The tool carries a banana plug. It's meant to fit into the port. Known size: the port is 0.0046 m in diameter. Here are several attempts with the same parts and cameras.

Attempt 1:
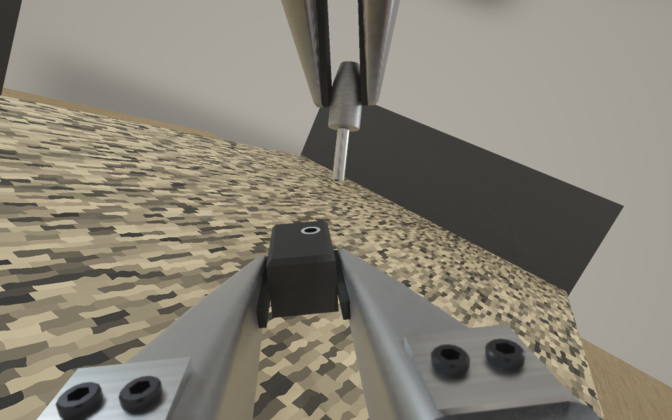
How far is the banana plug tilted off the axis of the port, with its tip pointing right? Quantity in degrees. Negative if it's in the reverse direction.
-10.0

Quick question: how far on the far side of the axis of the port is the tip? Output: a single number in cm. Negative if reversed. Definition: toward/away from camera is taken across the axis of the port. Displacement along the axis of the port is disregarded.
-0.06
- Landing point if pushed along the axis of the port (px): (340, 229)

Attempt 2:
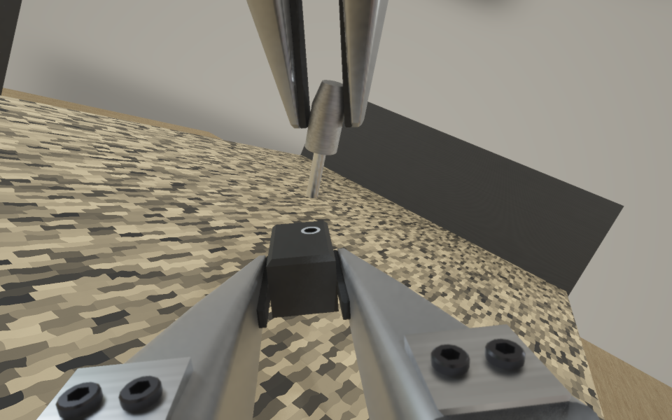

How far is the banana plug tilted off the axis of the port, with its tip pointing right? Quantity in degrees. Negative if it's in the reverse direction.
-13.3

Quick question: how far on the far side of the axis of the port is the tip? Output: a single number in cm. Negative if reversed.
0.37
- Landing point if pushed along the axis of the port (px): (314, 226)

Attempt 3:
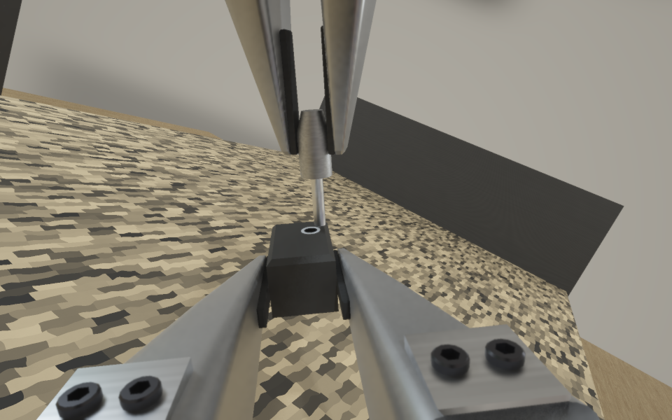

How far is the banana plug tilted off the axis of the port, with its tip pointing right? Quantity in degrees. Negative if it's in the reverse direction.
0.0

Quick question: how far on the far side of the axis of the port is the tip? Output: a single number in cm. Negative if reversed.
0.03
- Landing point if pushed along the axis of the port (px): (320, 229)
